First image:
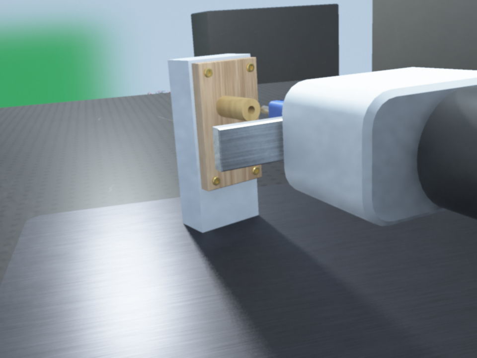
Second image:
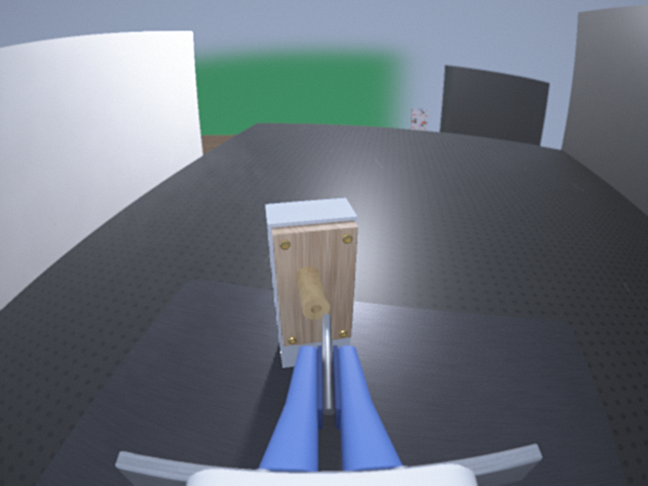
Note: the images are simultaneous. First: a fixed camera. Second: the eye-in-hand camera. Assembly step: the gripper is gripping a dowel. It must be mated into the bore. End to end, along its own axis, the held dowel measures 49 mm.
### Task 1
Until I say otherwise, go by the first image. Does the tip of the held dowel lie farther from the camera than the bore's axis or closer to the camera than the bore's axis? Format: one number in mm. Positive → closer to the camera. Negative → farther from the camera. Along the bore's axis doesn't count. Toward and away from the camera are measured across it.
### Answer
-2.9
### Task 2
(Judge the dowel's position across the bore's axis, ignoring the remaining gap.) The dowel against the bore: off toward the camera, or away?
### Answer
away
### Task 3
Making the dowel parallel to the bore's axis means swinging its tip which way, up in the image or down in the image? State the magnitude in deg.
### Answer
Unclear from this view: probably between 5.0 degrees up and 27.0 degrees down. I'd look again from closer, or from another side.
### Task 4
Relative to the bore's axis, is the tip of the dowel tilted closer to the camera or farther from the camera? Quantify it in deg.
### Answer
Can't tell exactly from this view: probably between 9.0 degrees closer and 19.0 degrees farther. I'd look again from closer, or from another side.
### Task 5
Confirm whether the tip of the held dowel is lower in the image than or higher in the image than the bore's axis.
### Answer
higher
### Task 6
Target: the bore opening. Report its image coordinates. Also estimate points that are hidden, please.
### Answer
(251, 110)
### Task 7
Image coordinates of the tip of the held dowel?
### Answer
(263, 109)
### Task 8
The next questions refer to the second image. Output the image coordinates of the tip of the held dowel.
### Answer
(326, 317)
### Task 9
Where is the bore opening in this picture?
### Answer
(316, 309)
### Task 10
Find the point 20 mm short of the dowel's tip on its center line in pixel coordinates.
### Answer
(327, 351)
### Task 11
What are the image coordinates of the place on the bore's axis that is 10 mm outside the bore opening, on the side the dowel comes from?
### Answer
(320, 324)
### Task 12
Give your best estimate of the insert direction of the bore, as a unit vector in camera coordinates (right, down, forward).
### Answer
[-0.19, -0.49, 0.85]
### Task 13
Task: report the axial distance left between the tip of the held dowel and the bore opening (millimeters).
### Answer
6.9
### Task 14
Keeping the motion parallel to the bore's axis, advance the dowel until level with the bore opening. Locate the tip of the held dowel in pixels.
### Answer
(323, 307)
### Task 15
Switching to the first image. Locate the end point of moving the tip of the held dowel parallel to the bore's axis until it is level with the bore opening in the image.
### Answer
(255, 108)
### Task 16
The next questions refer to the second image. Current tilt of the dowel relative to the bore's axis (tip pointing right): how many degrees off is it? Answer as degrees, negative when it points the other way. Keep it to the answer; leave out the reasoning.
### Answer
9.9
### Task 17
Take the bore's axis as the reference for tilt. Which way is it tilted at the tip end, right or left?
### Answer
right
